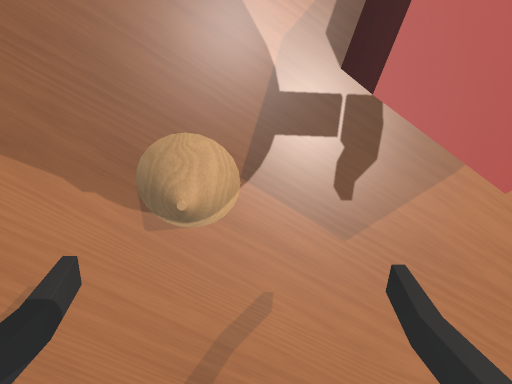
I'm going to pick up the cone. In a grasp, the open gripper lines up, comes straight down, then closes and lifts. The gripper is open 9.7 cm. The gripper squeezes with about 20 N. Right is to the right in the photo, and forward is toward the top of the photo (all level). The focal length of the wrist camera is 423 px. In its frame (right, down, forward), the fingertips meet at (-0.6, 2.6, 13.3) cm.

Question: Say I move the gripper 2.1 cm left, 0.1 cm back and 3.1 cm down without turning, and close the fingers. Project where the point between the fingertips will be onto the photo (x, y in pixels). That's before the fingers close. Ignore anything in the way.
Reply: (183, 228)

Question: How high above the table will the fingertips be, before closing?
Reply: 1.4 cm

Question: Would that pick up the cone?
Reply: No

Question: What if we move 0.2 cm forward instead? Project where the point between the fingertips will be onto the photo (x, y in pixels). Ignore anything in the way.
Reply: (236, 269)
